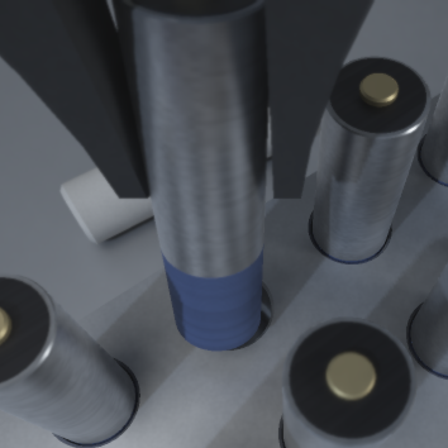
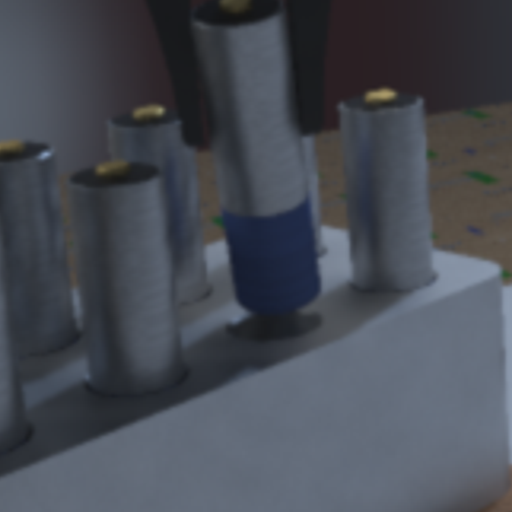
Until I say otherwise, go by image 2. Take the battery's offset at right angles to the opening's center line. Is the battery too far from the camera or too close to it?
Too far from the camera, by 3.4 mm.
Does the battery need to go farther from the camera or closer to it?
Closer to the camera, by 3.4 mm.
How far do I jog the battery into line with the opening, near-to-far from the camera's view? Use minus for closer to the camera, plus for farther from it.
-3.4 mm
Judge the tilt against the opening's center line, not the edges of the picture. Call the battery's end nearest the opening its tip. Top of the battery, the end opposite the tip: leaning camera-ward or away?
Camera-ward
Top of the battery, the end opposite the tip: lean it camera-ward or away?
Away
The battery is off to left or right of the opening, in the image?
Right
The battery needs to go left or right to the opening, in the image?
Left
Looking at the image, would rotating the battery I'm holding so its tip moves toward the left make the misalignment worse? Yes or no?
No
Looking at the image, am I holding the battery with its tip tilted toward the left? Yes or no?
No
